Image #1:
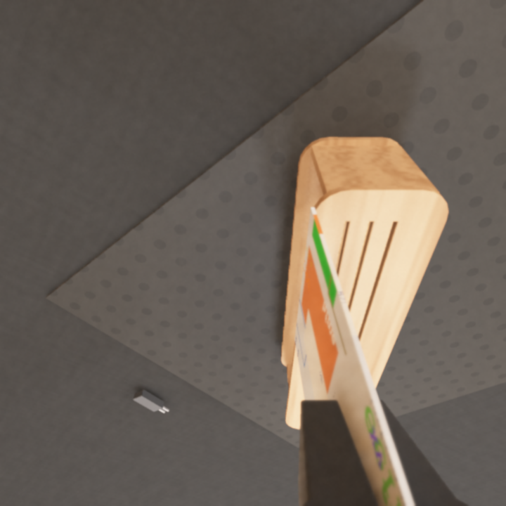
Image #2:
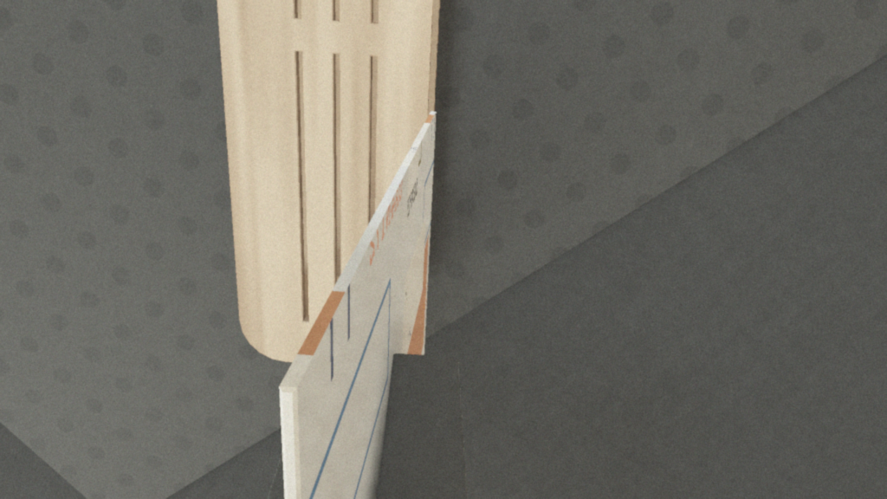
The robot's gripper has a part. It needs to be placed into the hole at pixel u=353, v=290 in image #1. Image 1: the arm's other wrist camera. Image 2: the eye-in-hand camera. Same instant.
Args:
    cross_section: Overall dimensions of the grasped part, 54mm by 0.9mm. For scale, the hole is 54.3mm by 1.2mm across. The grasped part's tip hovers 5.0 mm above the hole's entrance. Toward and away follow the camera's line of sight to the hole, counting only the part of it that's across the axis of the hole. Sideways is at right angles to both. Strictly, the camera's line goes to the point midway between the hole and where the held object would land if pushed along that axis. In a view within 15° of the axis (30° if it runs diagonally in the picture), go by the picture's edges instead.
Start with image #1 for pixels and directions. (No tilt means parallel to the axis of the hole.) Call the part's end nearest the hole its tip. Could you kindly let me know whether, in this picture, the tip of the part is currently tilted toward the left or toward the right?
The tip is tilted toward the left.
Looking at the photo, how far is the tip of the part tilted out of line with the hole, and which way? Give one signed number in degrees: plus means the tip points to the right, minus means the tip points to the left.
-2°
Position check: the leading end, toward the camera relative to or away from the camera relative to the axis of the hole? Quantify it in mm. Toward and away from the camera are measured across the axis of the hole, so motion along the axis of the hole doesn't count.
13 mm toward
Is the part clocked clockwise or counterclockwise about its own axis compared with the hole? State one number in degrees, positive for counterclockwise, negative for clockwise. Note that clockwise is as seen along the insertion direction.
0
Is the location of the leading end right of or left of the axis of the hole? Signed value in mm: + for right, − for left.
-15
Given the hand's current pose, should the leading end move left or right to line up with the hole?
Right
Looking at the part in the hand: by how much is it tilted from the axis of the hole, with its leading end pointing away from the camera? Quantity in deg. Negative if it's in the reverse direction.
-1
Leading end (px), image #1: [302, 283]
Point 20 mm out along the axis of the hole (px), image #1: [369, 341]
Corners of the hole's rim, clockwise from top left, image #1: [368, 225], [372, 225], [342, 339], [339, 339]
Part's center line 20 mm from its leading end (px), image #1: [314, 337]
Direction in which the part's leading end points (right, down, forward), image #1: [-0.04, -0.63, 0.77]
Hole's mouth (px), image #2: [337, 199]
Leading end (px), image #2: [426, 254]
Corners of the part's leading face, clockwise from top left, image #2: [430, 119], [435, 119], [423, 369], [419, 369]
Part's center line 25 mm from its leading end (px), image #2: [411, 313]
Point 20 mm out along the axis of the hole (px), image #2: [315, 236]
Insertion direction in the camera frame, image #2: [0.03, -0.37, 0.93]
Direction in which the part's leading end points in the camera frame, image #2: [0.07, -0.36, 0.93]
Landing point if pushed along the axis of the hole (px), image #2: [428, 244]
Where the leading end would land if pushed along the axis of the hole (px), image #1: [301, 272]
